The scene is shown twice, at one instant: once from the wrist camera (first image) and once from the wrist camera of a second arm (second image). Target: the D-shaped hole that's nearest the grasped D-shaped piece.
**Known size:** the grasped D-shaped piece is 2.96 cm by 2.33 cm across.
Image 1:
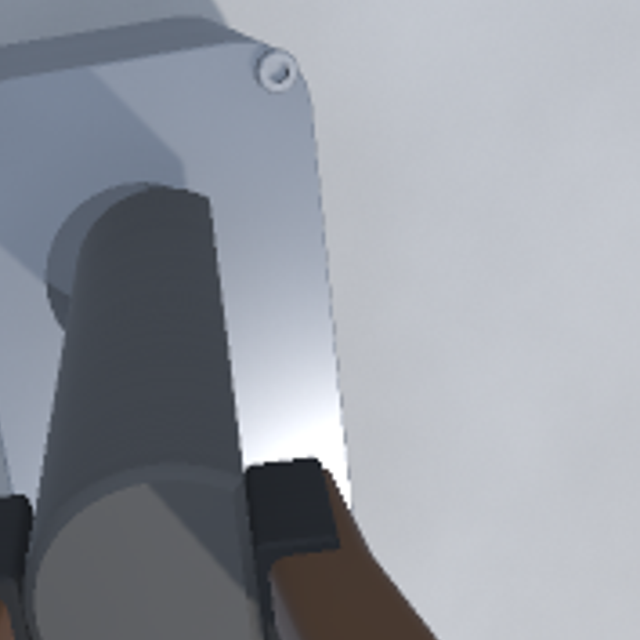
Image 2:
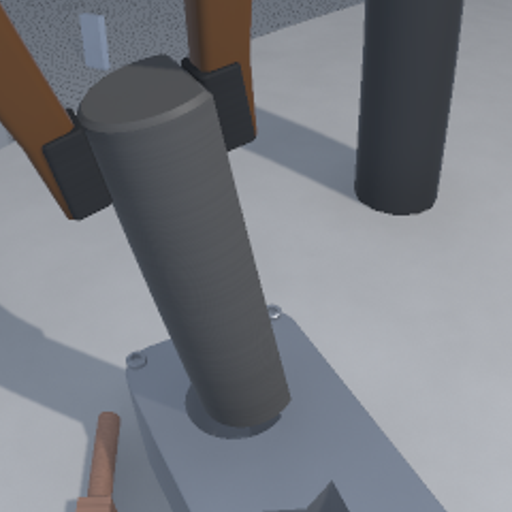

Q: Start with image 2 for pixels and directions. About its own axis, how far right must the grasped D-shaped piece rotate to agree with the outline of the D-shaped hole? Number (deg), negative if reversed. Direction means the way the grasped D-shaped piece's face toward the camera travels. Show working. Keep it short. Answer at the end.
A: Across its leading end, its midline runs from [217, 403] to [278, 370]
Matched to the D-shaped hole, that would run from [217, 403] to [278, 370]
So it's rolled about 0°
Final answer: 0
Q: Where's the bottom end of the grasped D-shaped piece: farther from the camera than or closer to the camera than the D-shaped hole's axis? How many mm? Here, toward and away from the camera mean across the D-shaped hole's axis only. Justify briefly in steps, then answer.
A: Image 2: leading end at [248, 386], D-shaped hole at [235, 398]
Image 1: leading end at [167, 275], D-shaped hole at [138, 275]
Let g be the gap along the axis, d the offset away from image 2's camera, and s the offset to the right in image 2
s ≈ 3.9 mm
In image 2 it looks 3.2 mm out along the axis: 0.66 g + 0.75 d - 0.01 s = 3.2
In image 1 it looks 2.5 mm out along the axis: 0.31 g - 0.67 d + 0.68 s = 2.5
Solving: g = 3.0 mm, d = 1.6 mm
Final answer: Farther, 1.6 mm
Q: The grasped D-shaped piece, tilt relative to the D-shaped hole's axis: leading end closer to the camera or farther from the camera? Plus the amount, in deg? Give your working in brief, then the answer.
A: If it were straight, the grasped D-shaped piece would be seen about 42° from end-on
It's seen about 37° from end-on
Its back end leans 42 - 37 = 5° closer to the camera, so its leading end points farther from the camera
Final answer: Farther, 5°
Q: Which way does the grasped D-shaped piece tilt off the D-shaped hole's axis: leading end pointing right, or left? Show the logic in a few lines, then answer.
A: Leading end at [248, 386]
50 mm back along its center line: [206, 266]
If it were straight, that would be at [239, 248]
The difference has a component of 33.8 px left
At about 4.14 px/mm, that's 33.8 / 4.14 = 8.2 mm
Its back end leans asin(8.2 / 50) = 9° that way, so its leading end points right
Final answer: Right
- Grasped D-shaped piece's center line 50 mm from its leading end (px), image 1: [169, 400]
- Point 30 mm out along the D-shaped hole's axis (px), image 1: [174, 330]
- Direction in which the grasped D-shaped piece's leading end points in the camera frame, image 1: [-0.03, -0.43, 0.90]
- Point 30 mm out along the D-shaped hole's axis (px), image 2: [229, 323]
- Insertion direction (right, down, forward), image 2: [-0.03, 0.70, 0.71]
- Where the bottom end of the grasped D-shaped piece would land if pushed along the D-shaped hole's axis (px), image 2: [248, 393]
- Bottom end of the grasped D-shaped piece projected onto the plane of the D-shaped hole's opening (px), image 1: [163, 270]
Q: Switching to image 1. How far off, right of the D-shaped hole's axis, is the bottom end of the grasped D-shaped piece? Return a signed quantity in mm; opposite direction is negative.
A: 4.2
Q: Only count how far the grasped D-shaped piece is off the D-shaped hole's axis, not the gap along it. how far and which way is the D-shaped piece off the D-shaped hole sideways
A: 4.2 mm right
